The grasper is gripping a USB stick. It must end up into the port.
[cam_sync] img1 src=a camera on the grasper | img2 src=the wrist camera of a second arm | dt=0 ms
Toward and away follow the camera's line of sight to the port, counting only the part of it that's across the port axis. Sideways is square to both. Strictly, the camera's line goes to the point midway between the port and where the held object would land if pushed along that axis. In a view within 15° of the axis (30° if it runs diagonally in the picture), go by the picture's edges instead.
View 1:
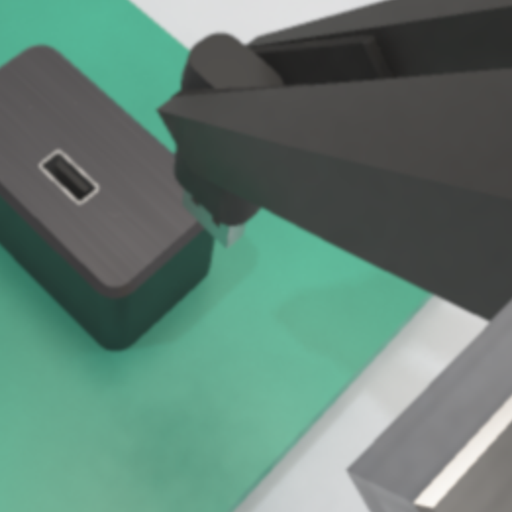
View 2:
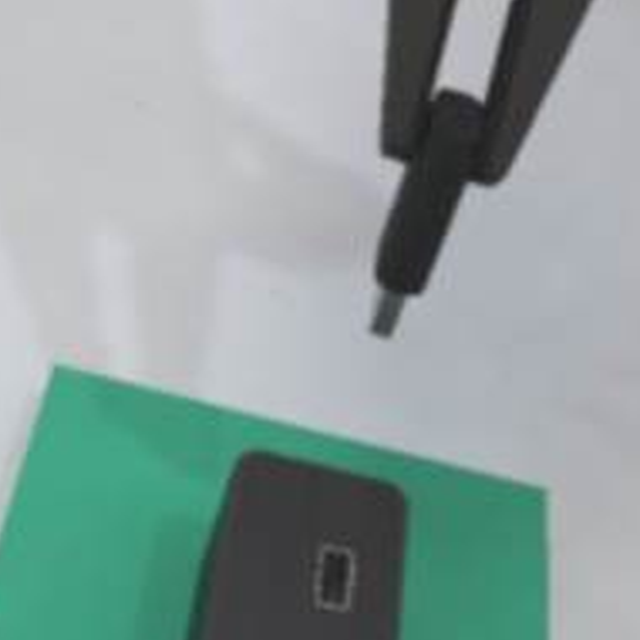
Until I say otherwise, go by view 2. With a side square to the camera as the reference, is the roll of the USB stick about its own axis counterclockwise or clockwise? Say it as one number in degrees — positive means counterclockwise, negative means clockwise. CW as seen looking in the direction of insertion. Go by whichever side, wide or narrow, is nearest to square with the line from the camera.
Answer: 8

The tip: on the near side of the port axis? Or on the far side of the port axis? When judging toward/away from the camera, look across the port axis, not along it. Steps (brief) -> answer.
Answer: View 2: tip at (382, 316), port at (335, 577)
View 1: tip at (212, 219), port at (68, 176)
Let g be the gap along the axis, d the offset away from view 2's camera, and s the offset to the right in view 2
s ≈ -10.1 mm
In view 2 it looks 46.7 mm out along the axis: 0.67 g + 0.75 d + 0.02 s = 46.7
In view 1 it looks -10.0 mm out along the axis: 0.5 g - 0.78 d - 0.37 s = -10.0
Solving: g = 29.3 mm, d = 36.4 mm
=> Far side

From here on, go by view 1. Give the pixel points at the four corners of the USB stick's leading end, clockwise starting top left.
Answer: (181, 204), (199, 190), (244, 234), (226, 249)

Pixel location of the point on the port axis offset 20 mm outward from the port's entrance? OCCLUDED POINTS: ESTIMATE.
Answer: (64, 126)

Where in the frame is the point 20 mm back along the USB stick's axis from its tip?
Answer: (221, 162)

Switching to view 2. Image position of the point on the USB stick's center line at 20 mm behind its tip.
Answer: (414, 232)

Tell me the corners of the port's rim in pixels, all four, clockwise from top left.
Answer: (324, 547), (352, 554), (346, 608), (317, 601)

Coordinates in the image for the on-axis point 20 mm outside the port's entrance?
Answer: (367, 505)

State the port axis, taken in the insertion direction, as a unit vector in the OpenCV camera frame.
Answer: [-0.17, 0.72, 0.67]

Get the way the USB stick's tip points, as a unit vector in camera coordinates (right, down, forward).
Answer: [-0.17, 0.72, 0.67]

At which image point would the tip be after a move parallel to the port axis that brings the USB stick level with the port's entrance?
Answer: (339, 426)

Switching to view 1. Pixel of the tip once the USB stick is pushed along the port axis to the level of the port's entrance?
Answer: (202, 287)
